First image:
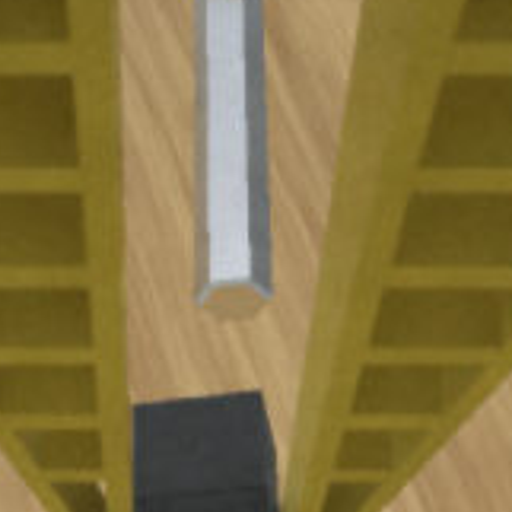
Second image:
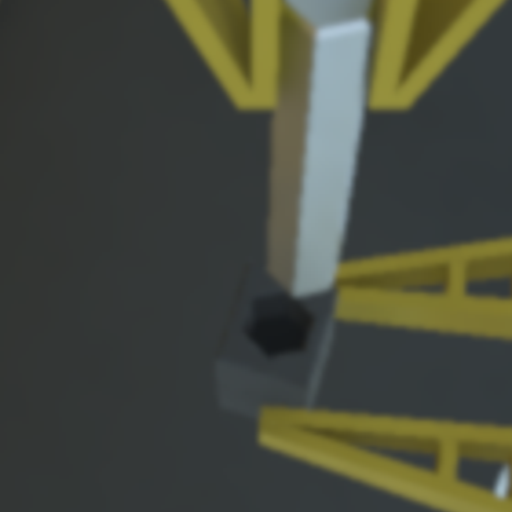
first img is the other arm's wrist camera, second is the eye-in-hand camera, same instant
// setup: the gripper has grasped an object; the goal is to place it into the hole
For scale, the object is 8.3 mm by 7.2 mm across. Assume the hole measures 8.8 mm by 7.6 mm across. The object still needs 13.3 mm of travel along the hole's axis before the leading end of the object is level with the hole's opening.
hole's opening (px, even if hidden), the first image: (206, 424)
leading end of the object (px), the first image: (233, 303)
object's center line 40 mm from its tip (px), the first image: (228, 27)
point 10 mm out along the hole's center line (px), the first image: (204, 343)
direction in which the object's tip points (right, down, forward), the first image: [-0.01, 0.90, -0.44]
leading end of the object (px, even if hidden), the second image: (303, 264)
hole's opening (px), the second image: (277, 322)
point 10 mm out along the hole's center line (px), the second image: (278, 297)
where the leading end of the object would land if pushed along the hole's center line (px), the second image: (300, 300)
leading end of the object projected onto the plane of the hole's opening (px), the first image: (237, 411)

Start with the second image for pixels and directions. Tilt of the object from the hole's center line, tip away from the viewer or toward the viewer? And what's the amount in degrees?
toward, 1 degree

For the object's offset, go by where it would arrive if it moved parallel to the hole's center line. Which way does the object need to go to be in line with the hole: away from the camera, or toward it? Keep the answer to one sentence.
It needs to go toward the camera.

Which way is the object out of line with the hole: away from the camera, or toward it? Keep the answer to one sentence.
It is out of line away from the camera.

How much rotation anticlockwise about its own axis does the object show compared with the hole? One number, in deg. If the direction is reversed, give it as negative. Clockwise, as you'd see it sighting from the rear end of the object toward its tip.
+2

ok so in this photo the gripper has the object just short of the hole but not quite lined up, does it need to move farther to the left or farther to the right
farther to the left

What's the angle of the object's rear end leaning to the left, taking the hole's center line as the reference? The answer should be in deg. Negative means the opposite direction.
0

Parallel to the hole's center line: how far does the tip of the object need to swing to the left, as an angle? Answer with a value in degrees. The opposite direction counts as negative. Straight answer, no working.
0
